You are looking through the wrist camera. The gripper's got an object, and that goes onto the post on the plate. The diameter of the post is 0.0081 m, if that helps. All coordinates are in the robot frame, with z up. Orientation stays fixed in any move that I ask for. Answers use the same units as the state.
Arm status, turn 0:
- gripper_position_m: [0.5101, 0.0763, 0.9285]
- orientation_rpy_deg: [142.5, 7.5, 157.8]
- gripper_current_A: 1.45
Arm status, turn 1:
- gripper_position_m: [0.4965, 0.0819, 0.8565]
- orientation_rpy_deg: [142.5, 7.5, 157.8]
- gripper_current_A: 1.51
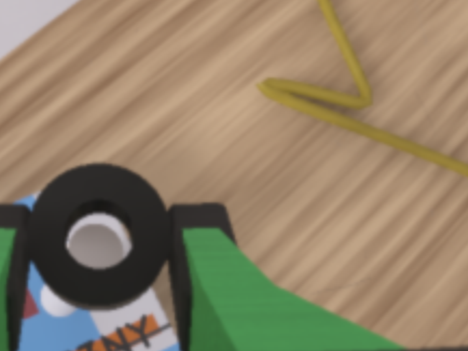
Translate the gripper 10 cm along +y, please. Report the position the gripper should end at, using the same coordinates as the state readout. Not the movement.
[0.4965, 0.1819, 0.8565]
